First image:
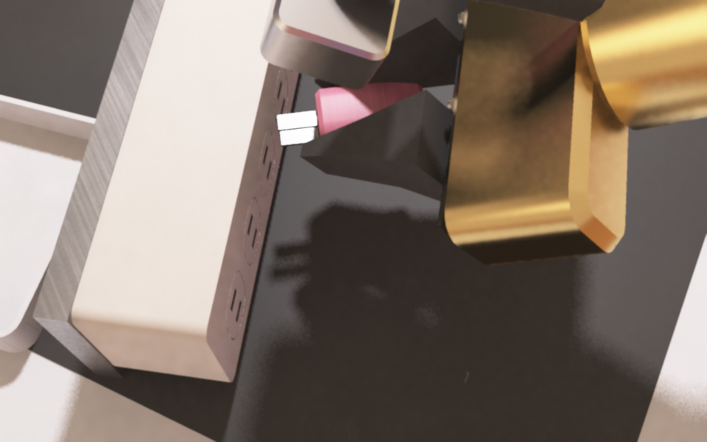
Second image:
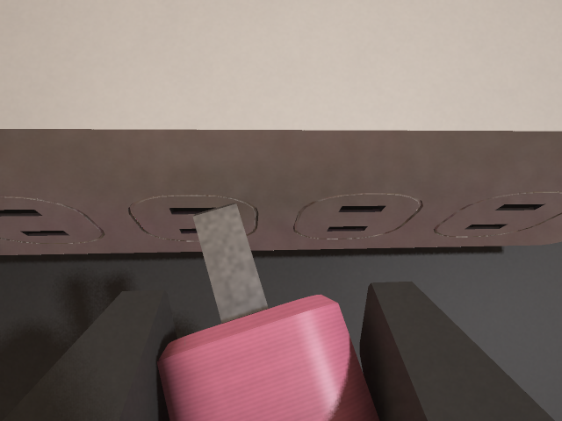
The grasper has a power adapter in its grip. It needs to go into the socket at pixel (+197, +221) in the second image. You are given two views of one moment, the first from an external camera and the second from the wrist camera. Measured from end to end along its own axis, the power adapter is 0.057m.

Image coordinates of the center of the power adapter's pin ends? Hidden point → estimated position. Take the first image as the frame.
(278, 131)
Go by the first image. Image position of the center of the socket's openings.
(267, 162)
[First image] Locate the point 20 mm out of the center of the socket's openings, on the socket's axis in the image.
(315, 168)
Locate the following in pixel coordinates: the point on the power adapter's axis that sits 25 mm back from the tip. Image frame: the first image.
(341, 124)
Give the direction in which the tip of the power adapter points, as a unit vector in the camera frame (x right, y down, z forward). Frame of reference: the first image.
[-0.99, 0.12, -0.04]
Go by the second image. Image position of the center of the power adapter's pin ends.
(219, 221)
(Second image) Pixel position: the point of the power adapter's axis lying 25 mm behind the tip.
(267, 386)
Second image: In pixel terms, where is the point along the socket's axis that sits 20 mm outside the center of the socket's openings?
(194, 327)
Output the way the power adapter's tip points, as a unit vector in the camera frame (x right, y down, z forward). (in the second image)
[-0.30, -0.91, 0.28]
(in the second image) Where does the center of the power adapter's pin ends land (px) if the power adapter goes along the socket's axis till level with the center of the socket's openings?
(219, 188)
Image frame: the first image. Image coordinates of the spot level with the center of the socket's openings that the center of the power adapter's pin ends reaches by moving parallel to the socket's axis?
(264, 129)
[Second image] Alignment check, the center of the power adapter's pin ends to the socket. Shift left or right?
Left
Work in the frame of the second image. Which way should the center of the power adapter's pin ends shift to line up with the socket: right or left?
Left
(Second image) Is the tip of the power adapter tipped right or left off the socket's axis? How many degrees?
Left, 16°
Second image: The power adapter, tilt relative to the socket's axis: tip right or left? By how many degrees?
Left, 16°
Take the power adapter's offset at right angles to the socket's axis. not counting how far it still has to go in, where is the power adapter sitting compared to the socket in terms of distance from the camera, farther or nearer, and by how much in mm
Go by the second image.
nearer, 18 mm
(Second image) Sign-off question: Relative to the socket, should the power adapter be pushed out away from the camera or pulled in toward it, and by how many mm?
Out away from the camera, 18 mm
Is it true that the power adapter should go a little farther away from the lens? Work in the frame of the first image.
Yes
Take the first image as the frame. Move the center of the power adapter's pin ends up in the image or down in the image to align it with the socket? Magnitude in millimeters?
Down, 13 mm
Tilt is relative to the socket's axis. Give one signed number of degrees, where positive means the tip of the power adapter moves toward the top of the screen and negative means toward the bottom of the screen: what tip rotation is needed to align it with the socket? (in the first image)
13
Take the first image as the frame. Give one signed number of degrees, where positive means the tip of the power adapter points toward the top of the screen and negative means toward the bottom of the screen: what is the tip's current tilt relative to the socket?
-13
